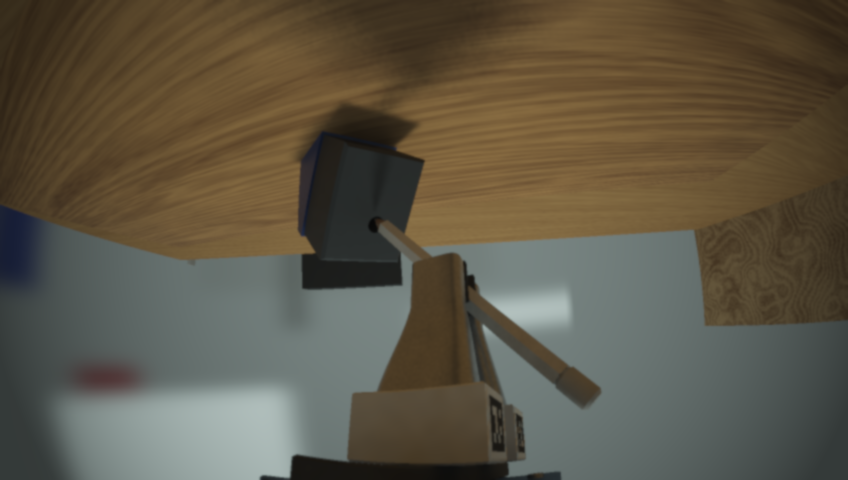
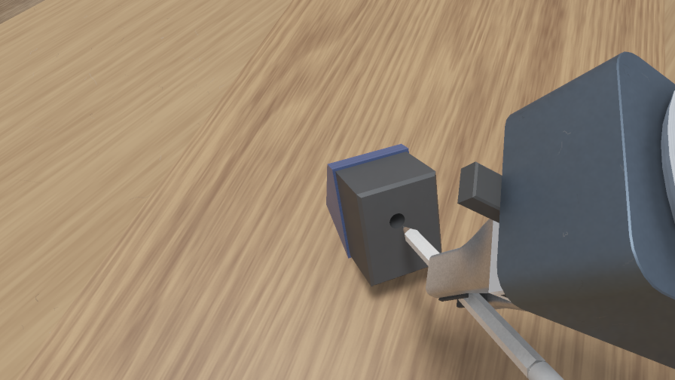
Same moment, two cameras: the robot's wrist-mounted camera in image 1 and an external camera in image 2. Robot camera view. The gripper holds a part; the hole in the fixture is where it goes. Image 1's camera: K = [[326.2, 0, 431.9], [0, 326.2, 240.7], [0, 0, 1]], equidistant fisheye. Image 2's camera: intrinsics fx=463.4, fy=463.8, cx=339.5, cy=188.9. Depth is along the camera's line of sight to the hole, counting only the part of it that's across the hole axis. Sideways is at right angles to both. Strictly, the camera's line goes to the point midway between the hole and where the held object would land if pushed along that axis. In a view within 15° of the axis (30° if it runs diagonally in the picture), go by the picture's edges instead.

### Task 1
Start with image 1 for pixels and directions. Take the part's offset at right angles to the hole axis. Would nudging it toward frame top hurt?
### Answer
Yes

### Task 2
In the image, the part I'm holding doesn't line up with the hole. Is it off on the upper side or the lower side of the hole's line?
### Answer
upper

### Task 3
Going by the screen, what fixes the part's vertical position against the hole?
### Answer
Bring it lower

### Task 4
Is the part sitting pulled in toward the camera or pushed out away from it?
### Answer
Pulled in toward the camera, 3.4 mm.

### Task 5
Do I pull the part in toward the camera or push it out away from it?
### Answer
Push it out away from the camera, 3.4 mm.

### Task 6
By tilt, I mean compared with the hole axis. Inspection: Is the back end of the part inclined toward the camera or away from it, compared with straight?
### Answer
The back end is inclined 4° away from the camera.

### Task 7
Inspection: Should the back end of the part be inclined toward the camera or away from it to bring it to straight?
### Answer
The back end should be inclined 4° toward the camera.

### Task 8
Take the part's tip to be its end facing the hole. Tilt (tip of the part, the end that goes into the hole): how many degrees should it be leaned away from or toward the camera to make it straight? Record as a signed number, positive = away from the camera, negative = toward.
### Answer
4°
